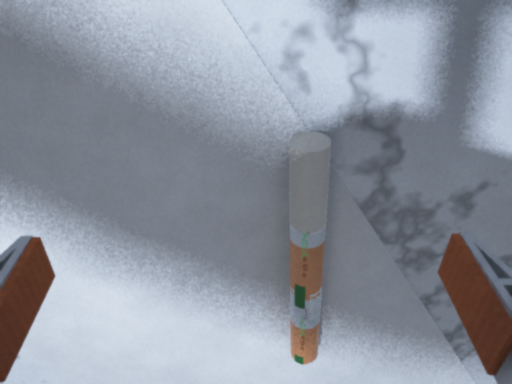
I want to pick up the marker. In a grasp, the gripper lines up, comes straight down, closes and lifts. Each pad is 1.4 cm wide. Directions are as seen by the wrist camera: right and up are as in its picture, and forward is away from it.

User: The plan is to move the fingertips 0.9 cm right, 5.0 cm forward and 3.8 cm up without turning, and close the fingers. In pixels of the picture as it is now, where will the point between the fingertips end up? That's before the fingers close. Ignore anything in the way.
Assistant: (276, 132)

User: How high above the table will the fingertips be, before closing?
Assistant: 1.3 cm

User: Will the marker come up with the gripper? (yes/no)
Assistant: no

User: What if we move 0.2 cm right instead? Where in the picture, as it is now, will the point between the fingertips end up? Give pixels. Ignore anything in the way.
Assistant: (256, 254)

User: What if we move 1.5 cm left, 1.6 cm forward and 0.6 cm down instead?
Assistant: (197, 266)
